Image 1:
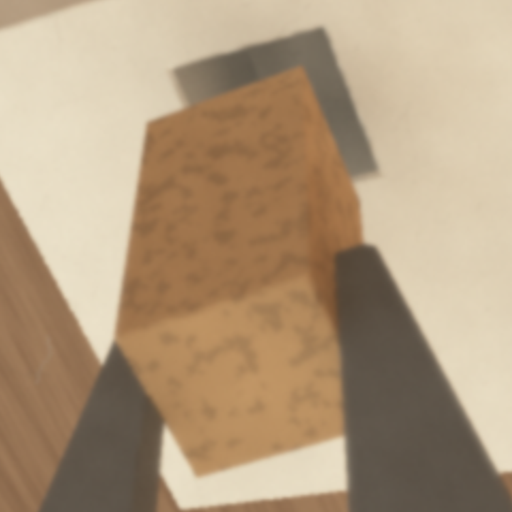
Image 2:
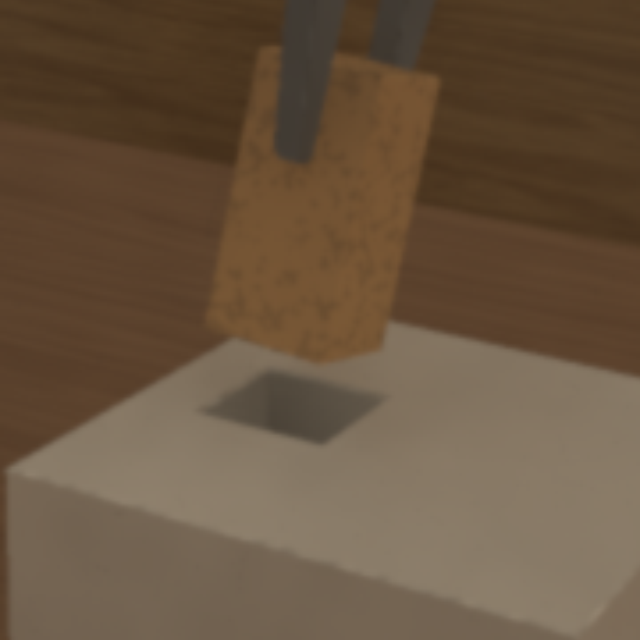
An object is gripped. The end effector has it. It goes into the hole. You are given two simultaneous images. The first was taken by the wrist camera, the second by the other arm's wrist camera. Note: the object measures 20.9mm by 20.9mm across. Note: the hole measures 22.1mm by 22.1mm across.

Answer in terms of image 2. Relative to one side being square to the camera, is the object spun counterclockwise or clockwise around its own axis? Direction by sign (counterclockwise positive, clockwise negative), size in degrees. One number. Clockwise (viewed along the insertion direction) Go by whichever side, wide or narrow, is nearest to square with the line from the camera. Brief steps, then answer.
Across its tip, its midline runs from (237, 322) to (352, 358)
Square to the camera, that would run from (229, 326) to (359, 353)
So it's rolled about 26° clockwise
Answer: -26
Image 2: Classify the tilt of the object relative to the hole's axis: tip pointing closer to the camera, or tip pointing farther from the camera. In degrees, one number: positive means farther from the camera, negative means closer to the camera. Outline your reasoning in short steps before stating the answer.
If it were straight, the object would be seen about 69° from end-on
It's seen about 78° from end-on
Its back end leans 78 - 69 = 9° farther from the camera, so its tip points closer to the camera
Answer: -9
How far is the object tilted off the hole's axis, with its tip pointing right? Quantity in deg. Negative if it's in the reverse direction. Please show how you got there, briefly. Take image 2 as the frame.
Tip at (294, 340)
30 mm back along its center line: (332, 154)
If it were straight, that would be at (300, 156)
The difference has a component of 32.2 px right
At about 6.52 px/mm, that's 32.2 / 6.52 = 4.9 mm
Its back end leans asin(4.9 / 30) = 9° that way, so its tip points left
Answer: -9
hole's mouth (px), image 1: (275, 121)
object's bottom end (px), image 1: (254, 160)
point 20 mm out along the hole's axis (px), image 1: (238, 201)
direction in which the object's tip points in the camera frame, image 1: [0.05, -0.59, 0.81]
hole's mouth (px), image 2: (294, 403)
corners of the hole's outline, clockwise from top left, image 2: (198, 411), (269, 367), (387, 396), (321, 443)
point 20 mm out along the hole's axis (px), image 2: (298, 285)
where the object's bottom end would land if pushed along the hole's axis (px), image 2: (292, 403)
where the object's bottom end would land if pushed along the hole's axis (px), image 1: (273, 119)
